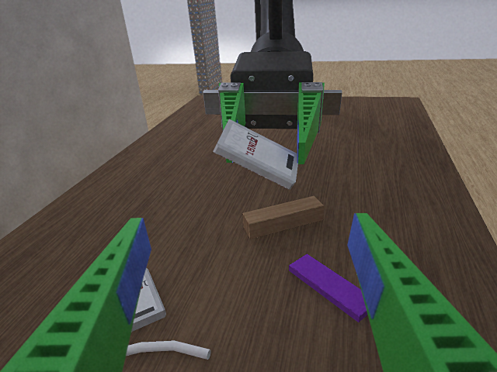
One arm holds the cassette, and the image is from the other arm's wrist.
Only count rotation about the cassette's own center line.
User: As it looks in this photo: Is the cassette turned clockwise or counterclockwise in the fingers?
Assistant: clockwise
